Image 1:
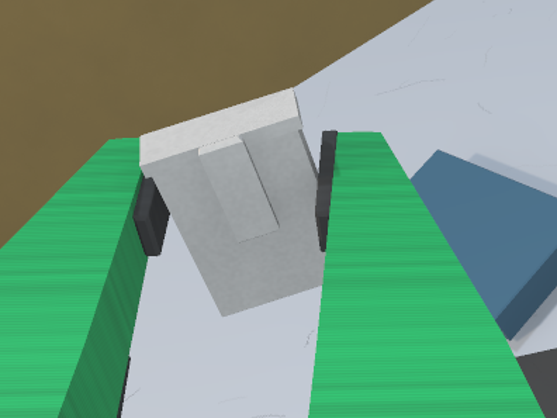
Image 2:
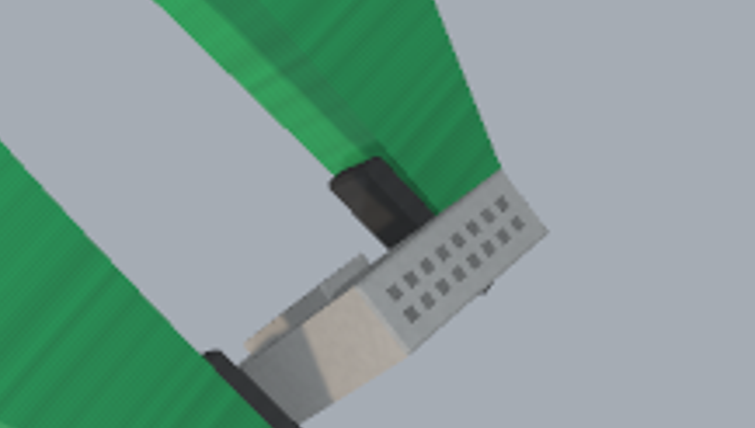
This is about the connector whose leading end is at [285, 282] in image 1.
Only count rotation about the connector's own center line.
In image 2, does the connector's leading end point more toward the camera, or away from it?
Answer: Toward

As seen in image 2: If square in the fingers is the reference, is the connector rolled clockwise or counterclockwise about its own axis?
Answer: Clockwise

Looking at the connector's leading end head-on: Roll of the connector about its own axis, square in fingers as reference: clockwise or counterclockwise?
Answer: Clockwise

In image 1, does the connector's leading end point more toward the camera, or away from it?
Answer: Away

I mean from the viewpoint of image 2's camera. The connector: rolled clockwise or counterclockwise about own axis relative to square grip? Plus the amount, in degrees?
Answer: 12° clockwise
